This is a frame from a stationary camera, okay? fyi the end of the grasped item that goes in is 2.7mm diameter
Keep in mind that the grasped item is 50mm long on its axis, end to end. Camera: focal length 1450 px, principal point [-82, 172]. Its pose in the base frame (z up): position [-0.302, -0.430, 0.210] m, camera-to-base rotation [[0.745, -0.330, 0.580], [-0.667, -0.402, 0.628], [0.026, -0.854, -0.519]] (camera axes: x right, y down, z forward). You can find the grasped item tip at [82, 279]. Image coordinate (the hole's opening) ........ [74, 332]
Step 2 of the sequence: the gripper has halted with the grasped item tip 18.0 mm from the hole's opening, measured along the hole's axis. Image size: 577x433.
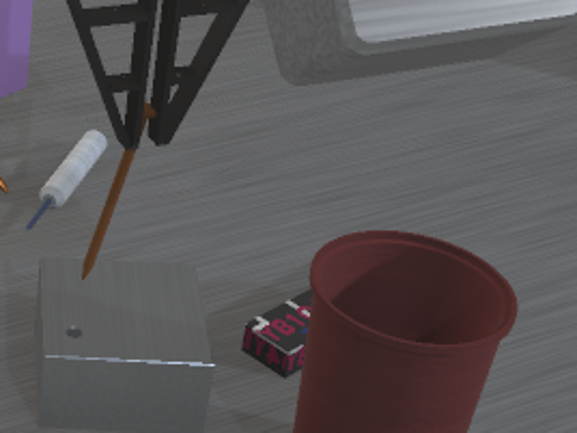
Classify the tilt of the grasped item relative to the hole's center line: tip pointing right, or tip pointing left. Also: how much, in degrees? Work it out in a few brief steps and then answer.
Tip at [82, 279]
50 mm back along its center line: [145, 108]
If it were straight, that would be at [100, 106]
The difference has a component of 44.9 px right
At about 4.26 px/mm, that's 44.9 / 4.26 = 10.5 mm
Its top leans asin(10.5 / 50) = 12° that way, so its tip points left
Final answer: Left, 12°
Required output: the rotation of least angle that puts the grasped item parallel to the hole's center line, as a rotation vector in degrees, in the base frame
[-7, -11, 0]
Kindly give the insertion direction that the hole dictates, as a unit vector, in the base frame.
[0.00, 0.00, -1.00]
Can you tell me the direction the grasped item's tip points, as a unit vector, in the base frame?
[-0.19, 0.12, -0.97]
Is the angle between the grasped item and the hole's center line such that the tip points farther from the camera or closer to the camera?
Closer
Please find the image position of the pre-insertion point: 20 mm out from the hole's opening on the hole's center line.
[80, 269]
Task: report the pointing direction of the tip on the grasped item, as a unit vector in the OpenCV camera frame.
[-0.24, 0.85, 0.47]
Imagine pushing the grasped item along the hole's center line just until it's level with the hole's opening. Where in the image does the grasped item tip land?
[77, 336]
